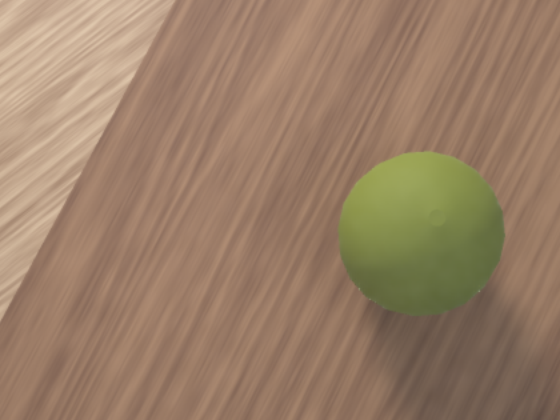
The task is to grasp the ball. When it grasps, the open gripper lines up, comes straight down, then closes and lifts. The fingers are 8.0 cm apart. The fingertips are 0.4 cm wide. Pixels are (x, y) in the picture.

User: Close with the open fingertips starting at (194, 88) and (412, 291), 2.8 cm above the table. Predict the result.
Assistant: A finger hits the ball on the way in.
